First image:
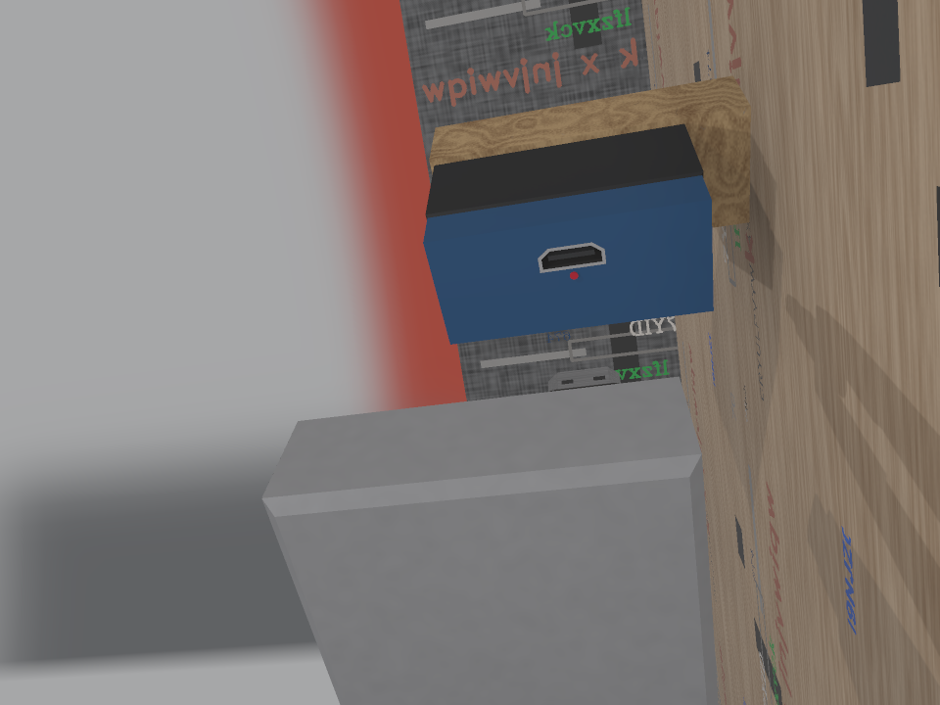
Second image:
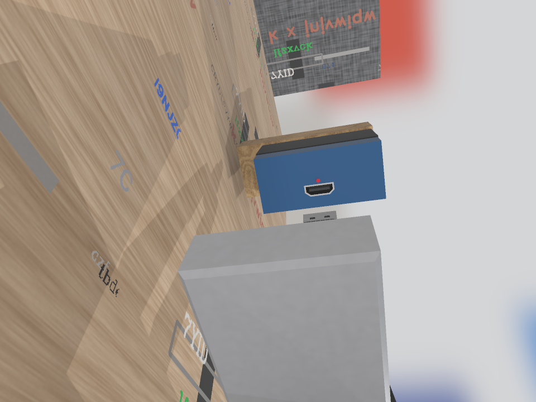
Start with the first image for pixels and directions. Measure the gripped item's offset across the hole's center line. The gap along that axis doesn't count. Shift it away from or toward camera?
Toward
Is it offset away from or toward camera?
Away
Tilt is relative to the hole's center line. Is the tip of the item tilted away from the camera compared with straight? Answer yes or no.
yes
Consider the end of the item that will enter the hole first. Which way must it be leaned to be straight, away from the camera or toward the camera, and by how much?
Toward the camera, 10°
